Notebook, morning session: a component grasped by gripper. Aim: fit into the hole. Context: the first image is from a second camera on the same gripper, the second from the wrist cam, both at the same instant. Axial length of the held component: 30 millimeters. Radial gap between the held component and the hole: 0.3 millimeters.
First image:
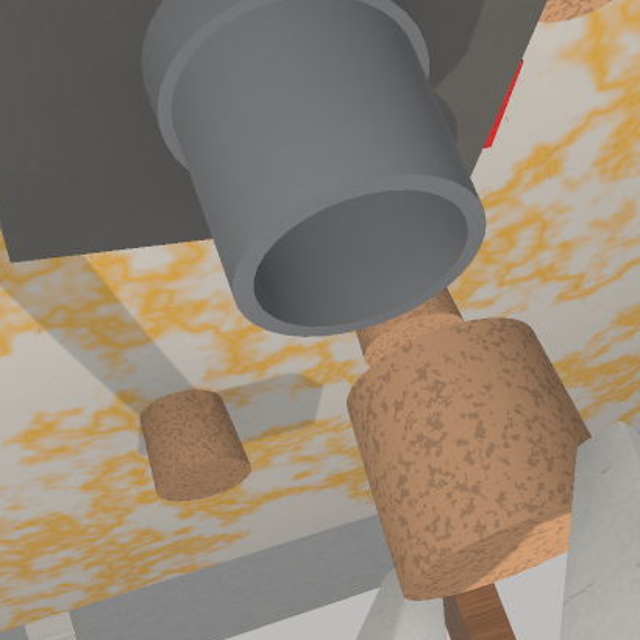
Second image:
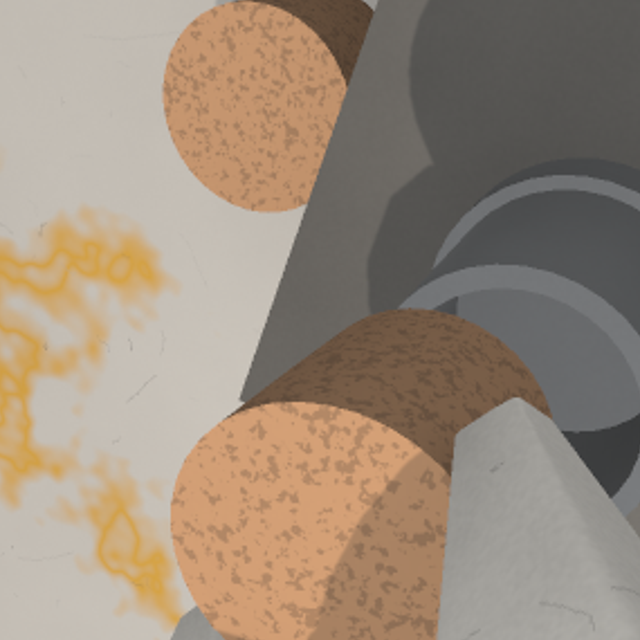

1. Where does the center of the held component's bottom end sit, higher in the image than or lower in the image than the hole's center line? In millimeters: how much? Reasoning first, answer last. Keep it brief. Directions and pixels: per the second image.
Leading end at (427, 433), hole at (512, 414)
Gap along the axis ≈ 18.7 mm
Pushed straight in, it lands at (474, 369)
Its miss has a component of 38.2 px toward the top of the picture
Scale that way ≈ 7.15 px/mm
Offset = 38.2 / 7.15 = 5.3 mm
=> 5.3 mm higher

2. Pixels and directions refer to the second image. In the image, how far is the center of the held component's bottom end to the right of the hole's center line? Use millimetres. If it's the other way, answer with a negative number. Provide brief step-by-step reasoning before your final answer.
Leading end at (427, 433), hole at (512, 414)
Gap along the axis ≈ 18.7 mm
Pushed straight in, it lands at (474, 369)
Its miss has a component of 40.8 px to the left
Scale that way ≈ 7.71 px/mm
Offset = 40.8 / 7.71 = 5.3 mm
=> -5.3

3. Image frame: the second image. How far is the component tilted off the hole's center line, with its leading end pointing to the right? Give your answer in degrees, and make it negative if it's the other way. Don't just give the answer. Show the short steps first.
Leading end at (427, 433)
20 mm back along its center line: (363, 516)
If it were straight, that would be at (365, 517)
The difference has a component of 2.0 px to the left
At about 9.19 px/mm, that's 2.0 / 9.19 = 0.2 mm
Its tail end leans asin(0.2 / 20) = 1° that way, so its leading end points to the right
=> 1

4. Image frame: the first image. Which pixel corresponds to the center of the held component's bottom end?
(442, 374)

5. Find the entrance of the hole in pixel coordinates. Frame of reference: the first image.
(363, 264)

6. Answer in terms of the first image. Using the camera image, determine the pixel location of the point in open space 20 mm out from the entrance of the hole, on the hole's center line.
(409, 380)

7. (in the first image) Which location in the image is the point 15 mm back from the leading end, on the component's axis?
(479, 462)

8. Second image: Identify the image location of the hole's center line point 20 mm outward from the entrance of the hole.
(465, 487)

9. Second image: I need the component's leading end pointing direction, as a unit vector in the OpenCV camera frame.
[0.37, -0.49, 0.78]

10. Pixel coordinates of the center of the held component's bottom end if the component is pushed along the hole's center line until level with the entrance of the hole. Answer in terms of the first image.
(400, 270)

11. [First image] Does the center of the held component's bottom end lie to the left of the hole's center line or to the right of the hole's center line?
right

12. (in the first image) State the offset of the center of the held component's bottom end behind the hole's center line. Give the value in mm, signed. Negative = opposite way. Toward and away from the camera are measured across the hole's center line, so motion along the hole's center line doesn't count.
5.7

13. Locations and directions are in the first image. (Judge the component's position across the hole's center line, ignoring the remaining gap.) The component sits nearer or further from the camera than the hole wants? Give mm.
Further, 5.7 mm.
